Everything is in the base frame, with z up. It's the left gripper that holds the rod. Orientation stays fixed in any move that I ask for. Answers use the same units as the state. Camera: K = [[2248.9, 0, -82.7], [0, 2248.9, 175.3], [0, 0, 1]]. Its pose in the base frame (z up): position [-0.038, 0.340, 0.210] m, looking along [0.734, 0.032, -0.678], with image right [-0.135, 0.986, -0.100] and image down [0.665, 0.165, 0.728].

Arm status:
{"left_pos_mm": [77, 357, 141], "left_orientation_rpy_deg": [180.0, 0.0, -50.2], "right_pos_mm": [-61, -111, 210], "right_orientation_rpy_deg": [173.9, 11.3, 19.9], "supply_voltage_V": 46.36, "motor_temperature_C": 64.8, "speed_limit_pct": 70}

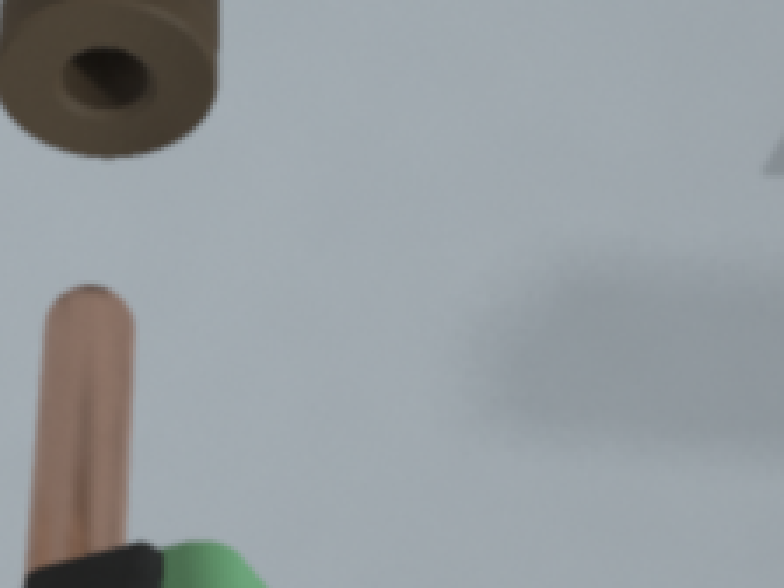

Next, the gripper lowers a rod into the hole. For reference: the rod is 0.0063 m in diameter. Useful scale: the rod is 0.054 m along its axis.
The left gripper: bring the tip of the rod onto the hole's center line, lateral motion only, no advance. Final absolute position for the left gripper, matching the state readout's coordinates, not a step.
[77, 357, 141]
